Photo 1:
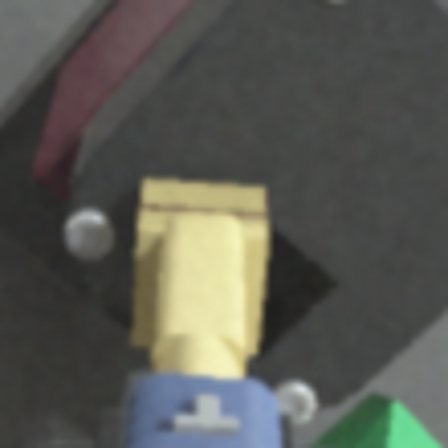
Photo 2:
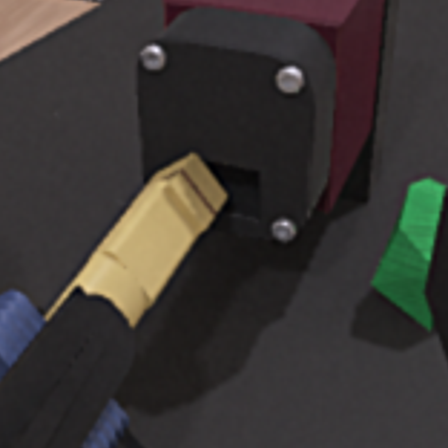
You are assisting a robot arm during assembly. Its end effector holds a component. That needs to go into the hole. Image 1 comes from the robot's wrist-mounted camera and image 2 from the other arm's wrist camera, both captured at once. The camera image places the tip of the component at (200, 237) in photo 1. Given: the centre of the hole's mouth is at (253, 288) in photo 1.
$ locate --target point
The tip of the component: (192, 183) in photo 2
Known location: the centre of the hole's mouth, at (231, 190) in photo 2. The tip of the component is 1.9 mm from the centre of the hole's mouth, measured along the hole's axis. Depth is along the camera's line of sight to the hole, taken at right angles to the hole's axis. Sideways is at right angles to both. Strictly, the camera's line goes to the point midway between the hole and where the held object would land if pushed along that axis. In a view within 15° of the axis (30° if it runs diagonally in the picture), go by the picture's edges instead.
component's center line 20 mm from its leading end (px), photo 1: (197, 317)
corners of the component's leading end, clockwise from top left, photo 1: (147, 180), (260, 188), (251, 292), (141, 284)
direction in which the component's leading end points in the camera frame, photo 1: [0.01, -0.53, 0.85]
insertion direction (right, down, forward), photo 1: [0.01, -0.53, 0.85]
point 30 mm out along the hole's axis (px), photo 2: (181, 266)
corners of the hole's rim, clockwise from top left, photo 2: (204, 161), (259, 171), (258, 220), (205, 208)
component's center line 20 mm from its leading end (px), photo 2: (157, 231)
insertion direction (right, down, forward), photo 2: [0.39, -0.55, 0.74]
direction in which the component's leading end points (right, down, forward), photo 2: [0.39, -0.55, 0.74]
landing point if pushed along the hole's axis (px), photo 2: (195, 179)
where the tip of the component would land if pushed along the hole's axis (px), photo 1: (200, 230)

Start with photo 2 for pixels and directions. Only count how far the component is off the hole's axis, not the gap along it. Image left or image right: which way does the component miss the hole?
Image left

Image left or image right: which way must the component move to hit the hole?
Image right
